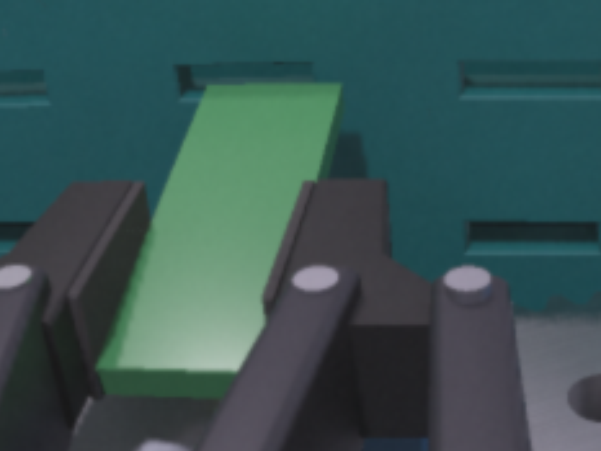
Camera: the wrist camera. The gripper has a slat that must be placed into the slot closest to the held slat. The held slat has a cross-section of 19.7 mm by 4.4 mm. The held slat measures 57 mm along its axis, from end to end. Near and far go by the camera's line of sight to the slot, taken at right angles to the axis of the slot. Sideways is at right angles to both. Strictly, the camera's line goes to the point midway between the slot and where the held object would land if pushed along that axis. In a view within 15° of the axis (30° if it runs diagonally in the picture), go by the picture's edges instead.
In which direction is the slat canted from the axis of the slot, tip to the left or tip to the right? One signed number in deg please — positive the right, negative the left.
-3
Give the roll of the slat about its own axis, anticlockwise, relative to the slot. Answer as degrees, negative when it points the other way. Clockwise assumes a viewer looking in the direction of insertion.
0
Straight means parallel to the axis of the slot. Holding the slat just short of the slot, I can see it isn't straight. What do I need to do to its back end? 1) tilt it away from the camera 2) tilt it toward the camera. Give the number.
2
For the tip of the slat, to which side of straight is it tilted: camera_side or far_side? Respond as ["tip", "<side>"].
["tip", "camera_side"]
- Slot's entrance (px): (244, 82)
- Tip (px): (276, 96)
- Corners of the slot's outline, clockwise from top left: (175, 67), (311, 64), (314, 97), (180, 99)
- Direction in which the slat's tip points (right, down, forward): [0.01, -0.63, 0.77]
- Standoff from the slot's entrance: 4.8 mm
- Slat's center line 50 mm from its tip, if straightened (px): (193, 296)
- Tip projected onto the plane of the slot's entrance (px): (282, 81)
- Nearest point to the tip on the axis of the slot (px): (237, 96)
